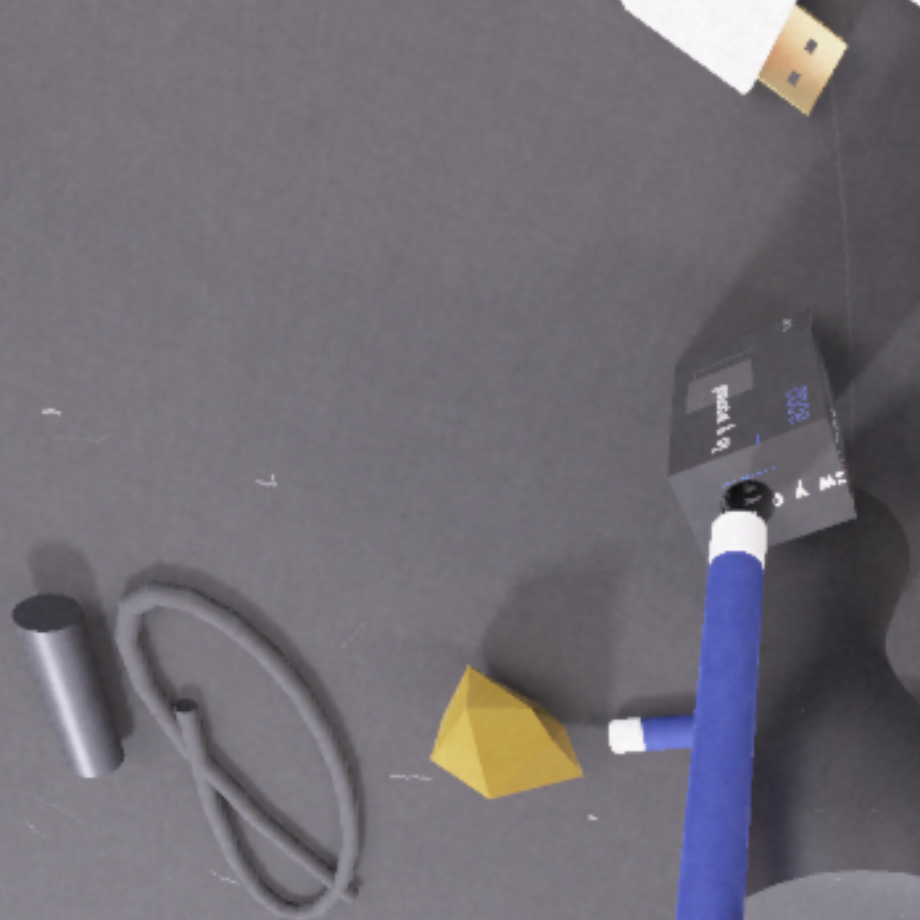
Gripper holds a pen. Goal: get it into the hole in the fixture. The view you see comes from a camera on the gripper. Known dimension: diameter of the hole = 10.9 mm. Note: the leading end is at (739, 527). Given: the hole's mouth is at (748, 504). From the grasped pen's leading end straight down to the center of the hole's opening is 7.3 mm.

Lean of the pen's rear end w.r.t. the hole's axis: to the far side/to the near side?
far side
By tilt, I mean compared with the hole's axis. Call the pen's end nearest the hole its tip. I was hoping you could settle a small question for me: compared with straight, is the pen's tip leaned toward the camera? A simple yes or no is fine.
Yes
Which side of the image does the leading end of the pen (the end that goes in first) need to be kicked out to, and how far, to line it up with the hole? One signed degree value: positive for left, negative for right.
5°
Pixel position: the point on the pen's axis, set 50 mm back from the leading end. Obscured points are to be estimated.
(722, 746)
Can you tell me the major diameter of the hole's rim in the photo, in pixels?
55 px
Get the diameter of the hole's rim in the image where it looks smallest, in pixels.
49 px
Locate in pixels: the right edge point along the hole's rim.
(776, 502)
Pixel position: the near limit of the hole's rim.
(747, 479)
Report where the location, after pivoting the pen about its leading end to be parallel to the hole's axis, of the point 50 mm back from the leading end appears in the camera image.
(745, 700)
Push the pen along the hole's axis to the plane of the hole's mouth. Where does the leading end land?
(738, 507)
